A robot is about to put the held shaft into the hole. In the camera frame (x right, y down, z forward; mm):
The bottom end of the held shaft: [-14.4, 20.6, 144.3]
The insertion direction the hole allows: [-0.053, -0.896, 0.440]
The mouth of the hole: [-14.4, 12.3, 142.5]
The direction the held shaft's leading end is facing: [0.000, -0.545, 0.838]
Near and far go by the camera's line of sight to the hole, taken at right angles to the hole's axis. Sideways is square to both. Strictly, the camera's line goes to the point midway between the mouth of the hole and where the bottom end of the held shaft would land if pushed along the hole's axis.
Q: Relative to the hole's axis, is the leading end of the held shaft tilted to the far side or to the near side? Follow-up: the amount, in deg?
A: far side, 31 deg
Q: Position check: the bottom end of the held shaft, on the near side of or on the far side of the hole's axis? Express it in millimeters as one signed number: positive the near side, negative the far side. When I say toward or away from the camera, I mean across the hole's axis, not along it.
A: -5.3
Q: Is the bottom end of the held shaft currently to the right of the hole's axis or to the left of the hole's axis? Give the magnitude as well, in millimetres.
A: right, 0.1 mm
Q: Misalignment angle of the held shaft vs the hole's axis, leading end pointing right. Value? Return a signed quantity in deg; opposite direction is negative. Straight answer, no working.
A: 5
